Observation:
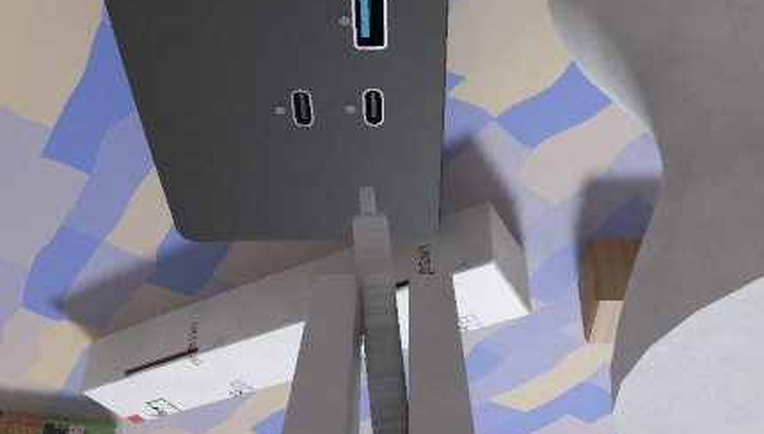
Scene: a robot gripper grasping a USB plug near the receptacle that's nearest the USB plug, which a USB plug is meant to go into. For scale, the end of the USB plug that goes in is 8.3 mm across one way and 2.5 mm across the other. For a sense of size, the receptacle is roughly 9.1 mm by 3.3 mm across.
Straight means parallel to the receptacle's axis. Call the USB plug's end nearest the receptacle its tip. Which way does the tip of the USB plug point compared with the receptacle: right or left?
Left
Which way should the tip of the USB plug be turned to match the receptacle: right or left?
Right
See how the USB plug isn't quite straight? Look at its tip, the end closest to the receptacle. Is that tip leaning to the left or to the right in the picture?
Left
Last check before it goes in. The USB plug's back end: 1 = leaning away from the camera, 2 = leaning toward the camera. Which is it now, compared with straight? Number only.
1
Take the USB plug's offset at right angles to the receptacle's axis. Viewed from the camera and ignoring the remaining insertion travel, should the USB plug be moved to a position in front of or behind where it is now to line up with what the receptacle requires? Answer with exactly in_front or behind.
behind
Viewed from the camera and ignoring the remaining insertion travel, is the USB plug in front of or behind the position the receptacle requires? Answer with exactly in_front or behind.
in_front
